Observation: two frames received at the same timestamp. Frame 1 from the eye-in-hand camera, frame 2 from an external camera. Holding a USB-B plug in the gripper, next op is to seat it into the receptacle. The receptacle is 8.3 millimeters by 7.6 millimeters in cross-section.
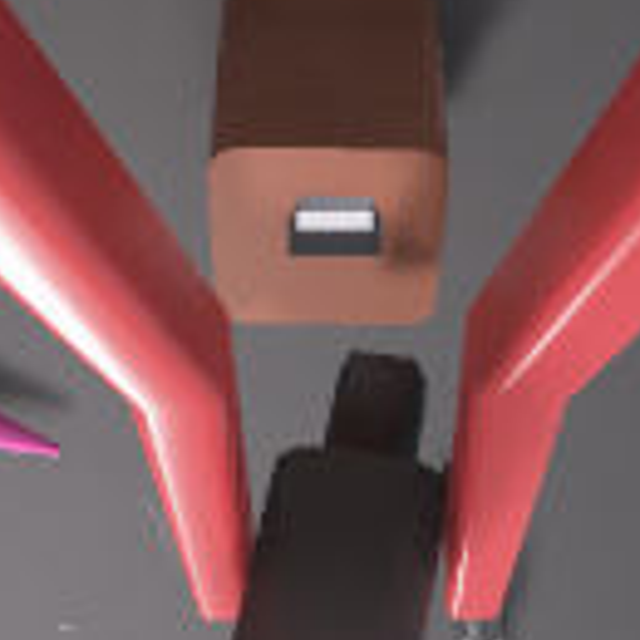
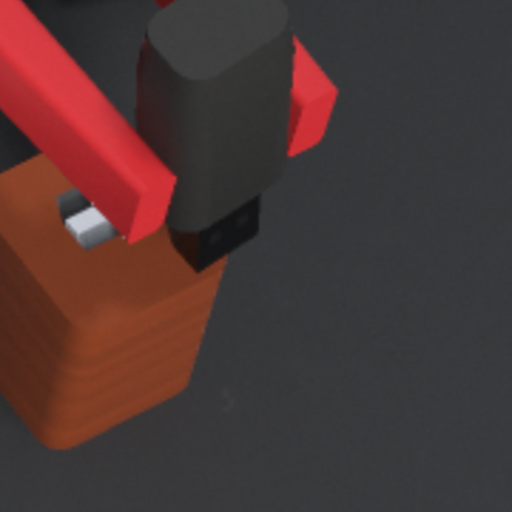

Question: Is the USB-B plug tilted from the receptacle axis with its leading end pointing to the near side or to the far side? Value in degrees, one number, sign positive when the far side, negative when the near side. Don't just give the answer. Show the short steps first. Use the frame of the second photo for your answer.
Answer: Leading end at (206, 231)
30 mm back along its center line: (214, 81)
If it were straight, that would be at (258, 59)
The difference has a component of 29.3 px to the near side
At about 7.88 px/mm, that's 29.3 / 7.88 = 3.7 mm
Its tail end leans asin(3.7 / 30) = 7° that way, so its leading end points to the far side
So: 7

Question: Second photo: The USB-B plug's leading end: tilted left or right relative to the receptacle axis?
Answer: Right

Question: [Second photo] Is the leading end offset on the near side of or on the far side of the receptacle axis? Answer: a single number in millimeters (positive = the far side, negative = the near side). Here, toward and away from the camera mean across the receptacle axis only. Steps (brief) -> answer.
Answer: The second photo: leading end at (206, 231), receptacle at (97, 210)
The first photo: leading end at (383, 378), receptacle at (335, 226)
Let g be the gap along the axis, d the offset away from the second photo's camera, and s the offset to the right in the second photo
s ≈ 11.9 mm
In the second photo it looks 0.7 mm out along the axis: 0.6 g + 0.8 d - 0.02 s = 0.7
In the first photo it looks 13.7 mm out along the axis: 0.72 g - 0.45 d + 0.53 s = 13.7
Solving: g = 7.5 mm, d = -4.4 mm
So: -4.4
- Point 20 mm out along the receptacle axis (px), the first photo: (335, 409)
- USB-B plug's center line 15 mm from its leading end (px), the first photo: (356, 514)
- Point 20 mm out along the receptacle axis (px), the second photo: (126, 99)
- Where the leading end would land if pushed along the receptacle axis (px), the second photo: (194, 271)
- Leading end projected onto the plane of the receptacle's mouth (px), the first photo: (382, 315)
